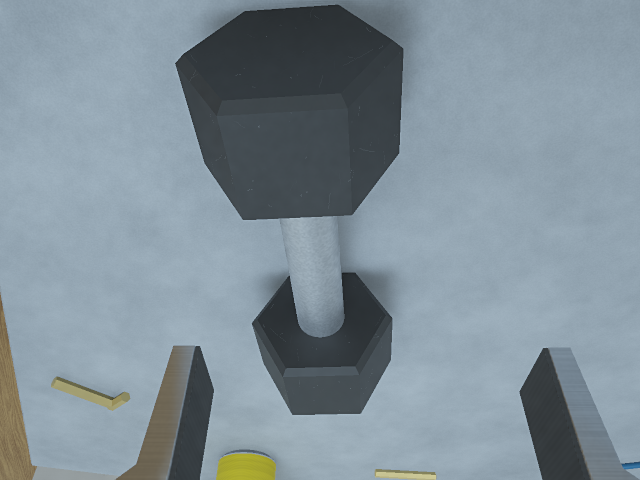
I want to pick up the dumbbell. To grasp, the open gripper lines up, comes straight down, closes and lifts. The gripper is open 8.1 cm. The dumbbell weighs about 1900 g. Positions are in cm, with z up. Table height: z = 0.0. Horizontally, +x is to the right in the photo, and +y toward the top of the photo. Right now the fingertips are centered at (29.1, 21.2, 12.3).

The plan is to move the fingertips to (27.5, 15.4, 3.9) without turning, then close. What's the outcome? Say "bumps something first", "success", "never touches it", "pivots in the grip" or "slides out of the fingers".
slides out of the fingers

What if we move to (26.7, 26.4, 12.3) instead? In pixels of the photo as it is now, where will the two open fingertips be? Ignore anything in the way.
(33, 222) and (478, 223)

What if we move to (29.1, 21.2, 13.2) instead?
(201, 405) and (540, 407)

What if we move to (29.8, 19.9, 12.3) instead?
(243, 393) and (544, 395)

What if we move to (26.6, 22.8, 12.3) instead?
(91, 332) and (442, 333)

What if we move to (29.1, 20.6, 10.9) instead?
(218, 334) and (511, 335)

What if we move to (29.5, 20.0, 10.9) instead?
(235, 348) and (519, 349)

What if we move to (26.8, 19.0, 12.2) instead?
(141, 404) and (427, 406)
